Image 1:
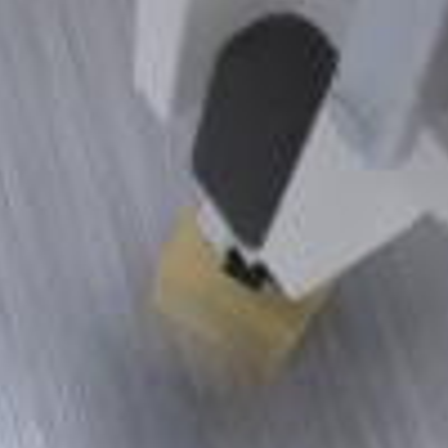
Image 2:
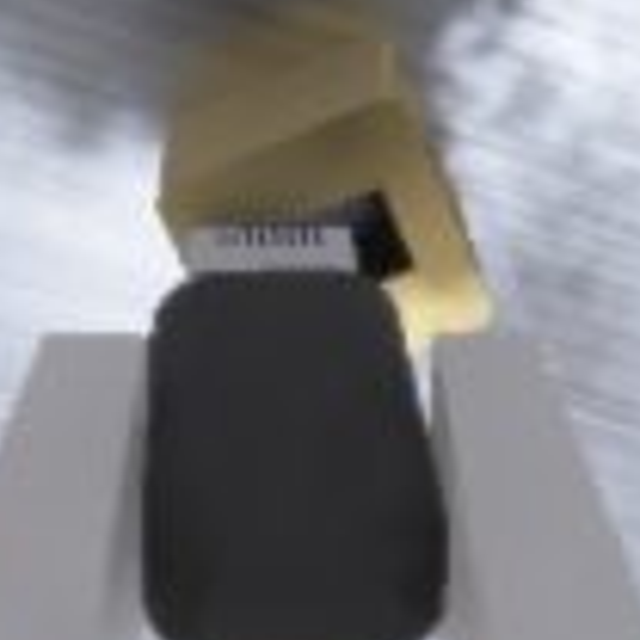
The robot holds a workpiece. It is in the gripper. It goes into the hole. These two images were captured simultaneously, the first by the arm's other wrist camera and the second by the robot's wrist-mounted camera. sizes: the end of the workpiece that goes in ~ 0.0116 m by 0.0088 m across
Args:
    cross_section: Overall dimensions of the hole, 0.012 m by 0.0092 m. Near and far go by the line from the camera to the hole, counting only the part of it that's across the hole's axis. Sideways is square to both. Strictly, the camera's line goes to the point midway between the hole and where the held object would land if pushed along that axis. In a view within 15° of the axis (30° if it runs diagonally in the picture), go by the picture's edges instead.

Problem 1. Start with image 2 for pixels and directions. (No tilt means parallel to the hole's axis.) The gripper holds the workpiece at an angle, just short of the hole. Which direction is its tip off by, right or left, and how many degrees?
Left, 2 degrees

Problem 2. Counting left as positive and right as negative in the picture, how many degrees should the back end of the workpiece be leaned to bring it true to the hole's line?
2°

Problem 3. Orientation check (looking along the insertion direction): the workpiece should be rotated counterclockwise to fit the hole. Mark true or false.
True

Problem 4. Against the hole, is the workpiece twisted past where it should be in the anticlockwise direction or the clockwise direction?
clockwise

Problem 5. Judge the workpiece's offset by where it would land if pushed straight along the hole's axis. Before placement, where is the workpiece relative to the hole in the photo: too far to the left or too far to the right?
It's too far to the left.

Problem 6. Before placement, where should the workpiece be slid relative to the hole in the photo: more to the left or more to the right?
It should be slid more to the right.

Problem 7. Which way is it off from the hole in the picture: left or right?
Left
